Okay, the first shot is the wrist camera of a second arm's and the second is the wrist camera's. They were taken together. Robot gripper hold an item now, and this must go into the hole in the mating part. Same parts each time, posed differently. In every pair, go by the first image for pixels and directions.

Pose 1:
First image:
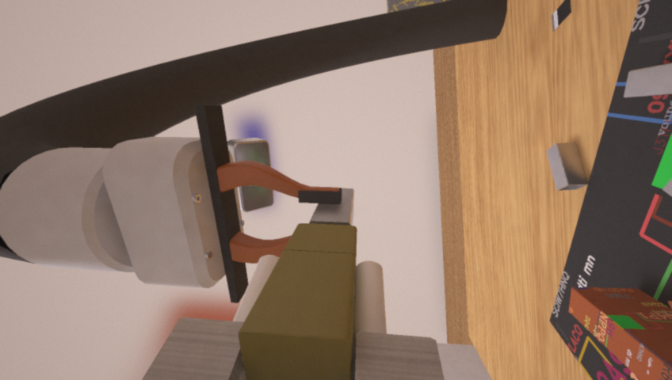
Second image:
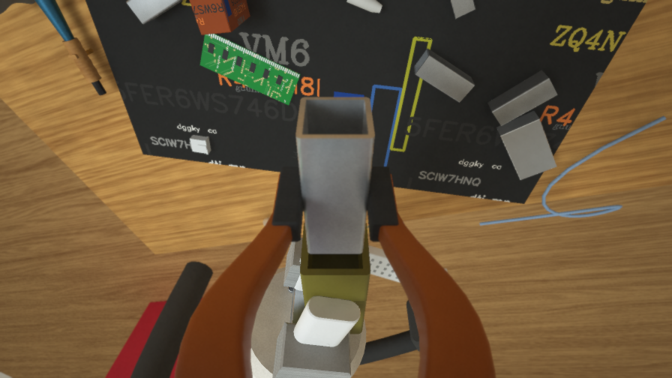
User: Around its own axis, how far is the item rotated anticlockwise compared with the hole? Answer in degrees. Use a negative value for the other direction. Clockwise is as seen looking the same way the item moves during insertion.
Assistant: 0.0
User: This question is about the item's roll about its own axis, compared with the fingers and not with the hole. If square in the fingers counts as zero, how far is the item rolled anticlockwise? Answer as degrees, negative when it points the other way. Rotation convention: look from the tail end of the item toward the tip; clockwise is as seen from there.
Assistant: 0.0
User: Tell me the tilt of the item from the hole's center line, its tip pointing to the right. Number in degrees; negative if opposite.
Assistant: 0.0
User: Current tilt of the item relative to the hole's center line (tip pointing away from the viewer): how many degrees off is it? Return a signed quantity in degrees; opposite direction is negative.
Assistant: 0.0
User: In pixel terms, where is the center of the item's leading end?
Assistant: [329, 240]
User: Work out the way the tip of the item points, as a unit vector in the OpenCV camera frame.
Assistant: [-0.09, 0.34, -0.94]

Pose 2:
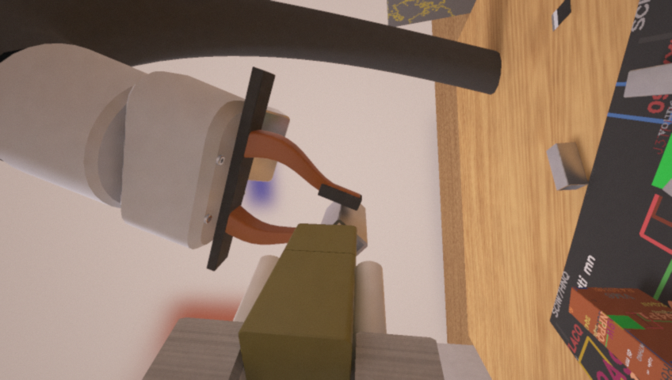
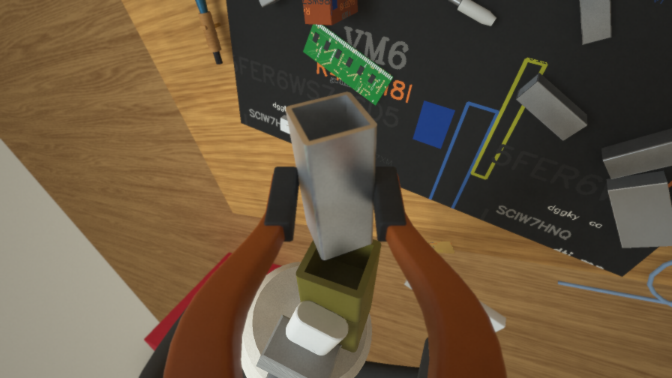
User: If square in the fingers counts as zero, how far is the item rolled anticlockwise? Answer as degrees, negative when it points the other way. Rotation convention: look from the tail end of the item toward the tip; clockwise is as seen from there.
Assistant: 20.8
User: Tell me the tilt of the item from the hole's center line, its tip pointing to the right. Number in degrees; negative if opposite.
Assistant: 0.0
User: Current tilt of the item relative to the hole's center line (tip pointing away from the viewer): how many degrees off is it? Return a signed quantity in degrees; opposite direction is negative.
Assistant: -3.1
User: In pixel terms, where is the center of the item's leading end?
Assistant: [340, 245]
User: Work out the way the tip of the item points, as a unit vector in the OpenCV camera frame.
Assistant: [-0.08, 0.29, -0.95]

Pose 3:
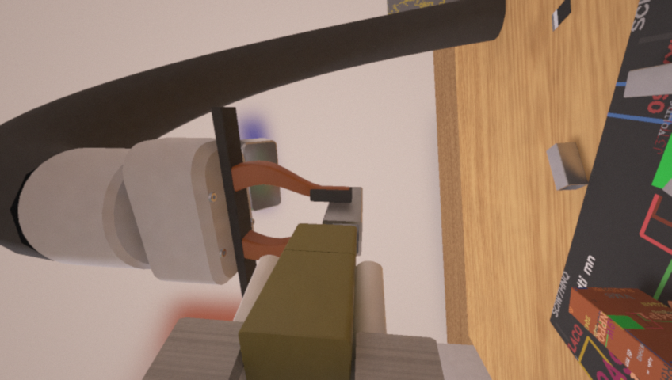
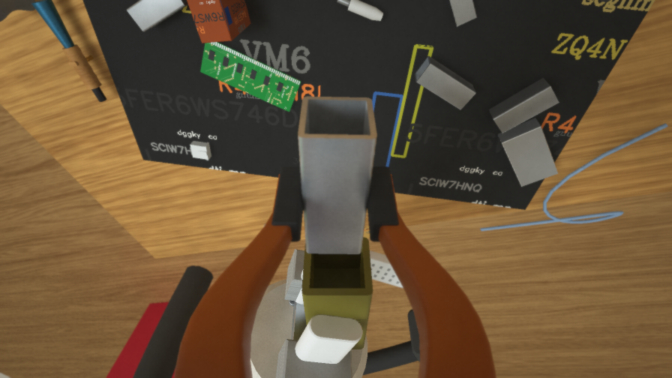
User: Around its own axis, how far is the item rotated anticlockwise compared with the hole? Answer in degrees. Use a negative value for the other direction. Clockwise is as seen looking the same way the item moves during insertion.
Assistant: 0.0
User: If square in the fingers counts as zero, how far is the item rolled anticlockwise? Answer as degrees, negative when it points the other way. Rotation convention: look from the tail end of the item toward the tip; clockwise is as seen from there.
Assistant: 0.0
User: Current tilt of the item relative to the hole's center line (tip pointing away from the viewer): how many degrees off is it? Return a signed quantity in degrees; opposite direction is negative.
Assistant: 1.3
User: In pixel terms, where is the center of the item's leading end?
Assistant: [342, 238]
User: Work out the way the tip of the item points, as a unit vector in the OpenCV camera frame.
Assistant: [-0.09, 0.36, -0.93]

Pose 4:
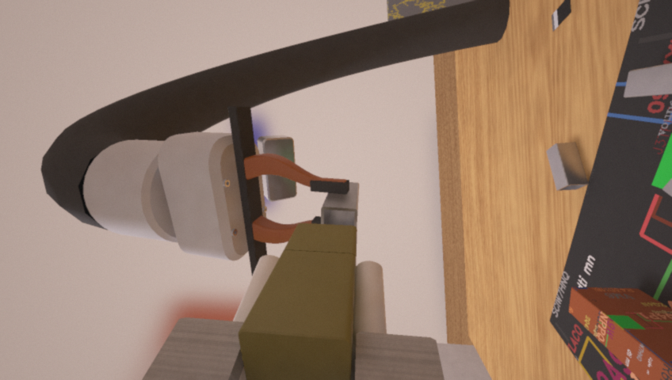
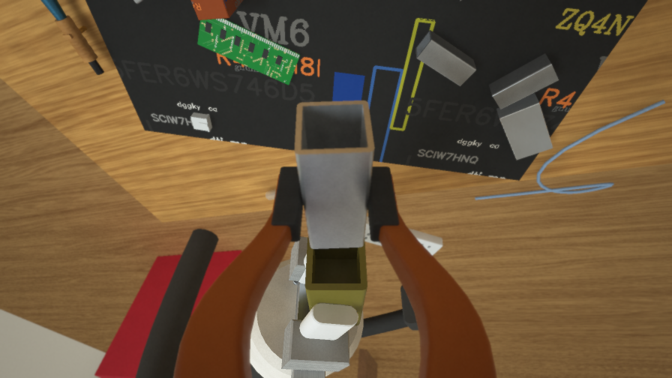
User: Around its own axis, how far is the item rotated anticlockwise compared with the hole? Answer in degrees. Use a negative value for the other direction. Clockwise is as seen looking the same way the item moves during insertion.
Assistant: 1.9
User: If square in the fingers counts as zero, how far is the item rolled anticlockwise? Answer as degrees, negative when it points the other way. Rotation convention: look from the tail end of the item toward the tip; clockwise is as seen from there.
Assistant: 1.9
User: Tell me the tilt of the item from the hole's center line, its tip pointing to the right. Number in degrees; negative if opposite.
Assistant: -0.3
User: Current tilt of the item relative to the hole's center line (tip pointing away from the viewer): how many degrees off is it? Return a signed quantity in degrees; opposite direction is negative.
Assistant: -0.9
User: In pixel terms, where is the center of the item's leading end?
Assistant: [338, 224]
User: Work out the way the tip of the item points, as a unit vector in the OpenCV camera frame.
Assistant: [-0.09, 0.32, -0.94]
